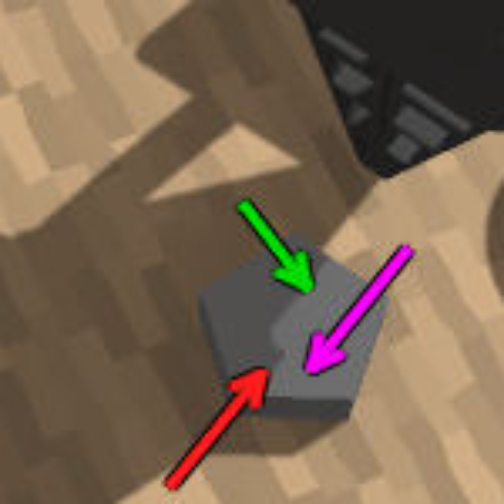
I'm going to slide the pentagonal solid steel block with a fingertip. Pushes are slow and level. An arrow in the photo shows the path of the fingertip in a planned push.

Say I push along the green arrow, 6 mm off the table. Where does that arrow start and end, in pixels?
From [244, 205] to [306, 285]

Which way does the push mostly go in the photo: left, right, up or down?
down

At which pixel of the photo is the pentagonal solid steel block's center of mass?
[292, 333]

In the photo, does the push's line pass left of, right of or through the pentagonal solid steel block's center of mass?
Right of it

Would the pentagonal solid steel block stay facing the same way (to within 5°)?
No.
